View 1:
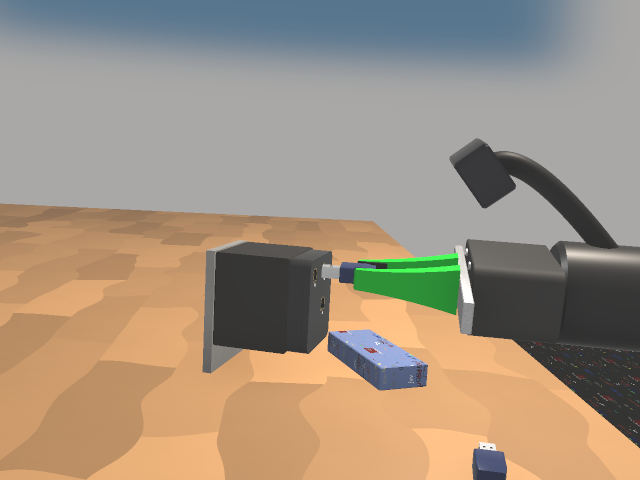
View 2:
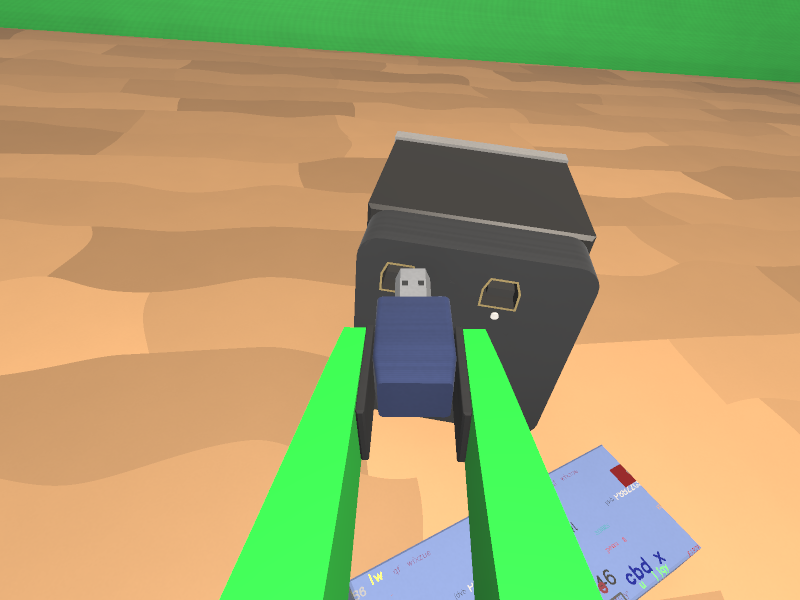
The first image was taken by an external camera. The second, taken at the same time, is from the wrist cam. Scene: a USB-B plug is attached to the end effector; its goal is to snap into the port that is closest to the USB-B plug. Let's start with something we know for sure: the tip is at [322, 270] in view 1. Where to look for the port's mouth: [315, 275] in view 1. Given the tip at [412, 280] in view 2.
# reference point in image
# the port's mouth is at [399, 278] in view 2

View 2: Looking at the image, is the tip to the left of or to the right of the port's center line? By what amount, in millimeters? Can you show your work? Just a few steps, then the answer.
Tip at [412, 280], port at [399, 278]
Gap along the axis ≈ 3.8 mm
Pushed straight in, it lands at [414, 271]
Its miss has a component of 13.3 px to the right
Scale that way ≈ 4.15 px/mm
Offset = 13.3 / 4.15 = 3.2 mm
Answer: 3.2 mm right
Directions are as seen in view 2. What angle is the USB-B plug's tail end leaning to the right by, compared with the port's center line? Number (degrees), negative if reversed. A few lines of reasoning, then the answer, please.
Tip at [412, 280]
30 mm back along its center line: [414, 380]
If it were straight, that would be at [393, 376]
The difference has a component of 21.5 px to the right
At about 5.56 px/mm, that's 21.5 / 5.56 = 3.9 mm
Its tail end leans asin(3.9 / 30) = 7° that way, so its tip points to the left
Answer: +7
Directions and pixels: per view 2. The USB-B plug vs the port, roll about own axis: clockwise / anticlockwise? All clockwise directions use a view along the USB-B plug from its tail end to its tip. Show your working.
Across its tip, its midline runs from [395, 280] to [429, 280]
Matched to the port, that would run from [395, 279] to [429, 282]
So it's rolled about 6° anticlockwise
Answer: Anticlockwise
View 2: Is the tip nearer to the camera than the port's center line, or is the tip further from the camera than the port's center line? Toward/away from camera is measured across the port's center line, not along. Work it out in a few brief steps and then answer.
View 2: tip at [412, 280], port at [399, 278]
View 1: tip at [322, 270], port at [315, 275]
Let g be the gap along the axis, d the offset away from view 2's camera, and s the offset to the right in view 2
s ≈ 3.2 mm
In view 2 it looks -0.3 mm out along the axis: 0.59 g + 0.81 d - 0.02 s = -0.3
In view 1 it looks 4.4 mm out along the axis: 0.97 g + 0.03 d + 0.25 s = 4.4
Solving: g = 3.8 mm, d = -3.1 mm
Answer: Nearer
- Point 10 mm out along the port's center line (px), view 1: [329, 276]
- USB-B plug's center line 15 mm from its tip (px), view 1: [345, 272]
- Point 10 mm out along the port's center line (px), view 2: [393, 304]
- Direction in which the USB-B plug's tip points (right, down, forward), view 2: [0.01, -0.63, 0.78]
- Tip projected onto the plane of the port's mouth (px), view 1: [316, 270]
